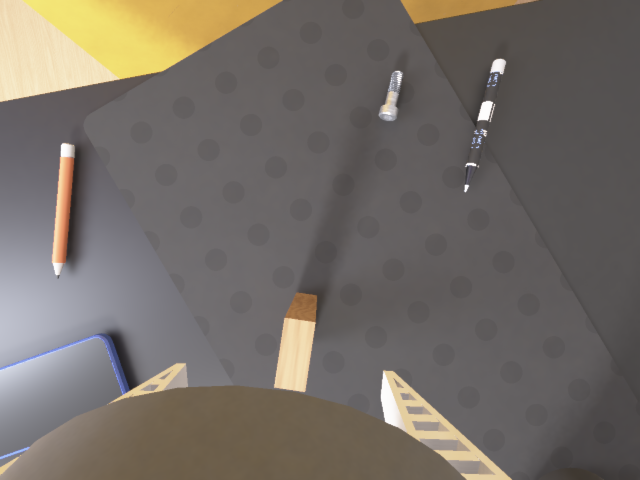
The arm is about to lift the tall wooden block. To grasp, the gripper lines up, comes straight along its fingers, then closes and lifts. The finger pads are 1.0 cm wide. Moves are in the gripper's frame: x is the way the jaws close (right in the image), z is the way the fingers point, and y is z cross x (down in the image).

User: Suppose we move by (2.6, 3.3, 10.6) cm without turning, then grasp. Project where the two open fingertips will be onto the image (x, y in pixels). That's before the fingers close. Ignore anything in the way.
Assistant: (295, 314) and (388, 317)

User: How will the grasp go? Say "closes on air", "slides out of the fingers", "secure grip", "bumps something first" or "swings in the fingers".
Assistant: bumps something first

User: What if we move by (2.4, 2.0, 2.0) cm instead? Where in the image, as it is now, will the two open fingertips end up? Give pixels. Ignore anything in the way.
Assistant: (271, 389) and (428, 394)

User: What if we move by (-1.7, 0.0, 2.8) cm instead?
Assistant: (174, 329) and (328, 334)

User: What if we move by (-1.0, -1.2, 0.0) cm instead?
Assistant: (151, 344) and (352, 351)
